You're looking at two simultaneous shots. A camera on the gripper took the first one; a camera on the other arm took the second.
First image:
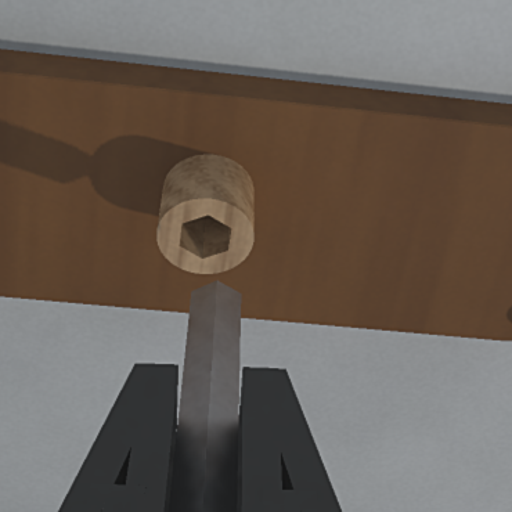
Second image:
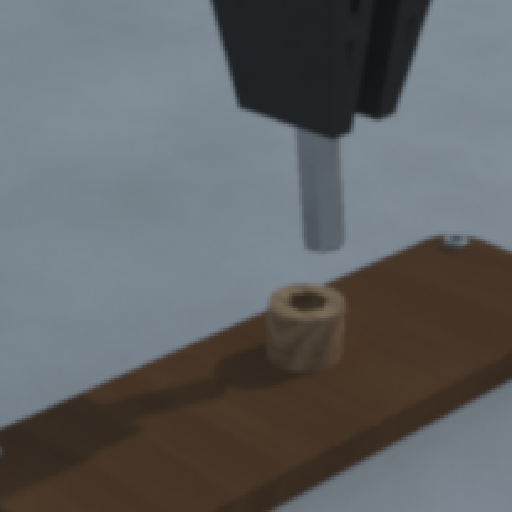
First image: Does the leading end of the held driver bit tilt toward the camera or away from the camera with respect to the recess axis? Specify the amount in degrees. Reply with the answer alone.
away, 8°

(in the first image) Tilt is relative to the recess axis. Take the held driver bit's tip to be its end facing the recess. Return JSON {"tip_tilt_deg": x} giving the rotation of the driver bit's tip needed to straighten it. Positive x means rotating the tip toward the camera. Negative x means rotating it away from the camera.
{"tip_tilt_deg": 8}

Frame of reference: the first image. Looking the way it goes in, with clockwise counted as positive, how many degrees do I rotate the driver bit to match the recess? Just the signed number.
+4

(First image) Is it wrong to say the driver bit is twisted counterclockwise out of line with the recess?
No

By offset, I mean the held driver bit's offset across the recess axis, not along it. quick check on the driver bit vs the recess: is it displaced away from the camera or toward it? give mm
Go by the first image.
away from the camera, 1.7 mm

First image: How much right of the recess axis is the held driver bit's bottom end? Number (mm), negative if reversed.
1.7

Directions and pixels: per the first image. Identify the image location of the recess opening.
(205, 237)

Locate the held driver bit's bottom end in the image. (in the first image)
(215, 302)

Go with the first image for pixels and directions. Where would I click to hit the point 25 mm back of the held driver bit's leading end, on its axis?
(204, 484)

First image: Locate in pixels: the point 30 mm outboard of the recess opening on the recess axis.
(189, 461)

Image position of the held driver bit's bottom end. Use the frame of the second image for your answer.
(325, 245)

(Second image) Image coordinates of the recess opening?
(306, 301)

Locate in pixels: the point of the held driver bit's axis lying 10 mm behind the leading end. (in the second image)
(320, 176)

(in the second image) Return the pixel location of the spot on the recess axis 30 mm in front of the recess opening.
(315, 97)

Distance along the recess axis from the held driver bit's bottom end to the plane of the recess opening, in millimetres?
8.7 mm

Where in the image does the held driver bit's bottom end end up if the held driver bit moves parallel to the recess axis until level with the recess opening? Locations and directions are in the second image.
(322, 301)

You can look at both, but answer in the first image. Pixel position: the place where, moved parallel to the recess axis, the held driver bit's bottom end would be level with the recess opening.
(218, 248)
